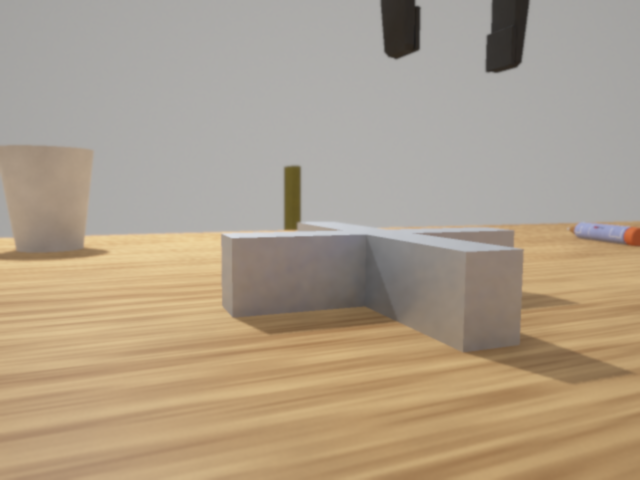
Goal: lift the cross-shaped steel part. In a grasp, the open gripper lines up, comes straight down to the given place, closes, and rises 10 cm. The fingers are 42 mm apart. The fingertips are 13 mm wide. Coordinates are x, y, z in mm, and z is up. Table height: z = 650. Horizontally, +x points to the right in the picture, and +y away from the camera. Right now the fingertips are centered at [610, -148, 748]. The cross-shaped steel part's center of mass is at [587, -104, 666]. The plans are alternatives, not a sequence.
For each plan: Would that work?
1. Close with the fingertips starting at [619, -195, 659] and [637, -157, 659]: No
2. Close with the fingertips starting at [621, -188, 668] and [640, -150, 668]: No
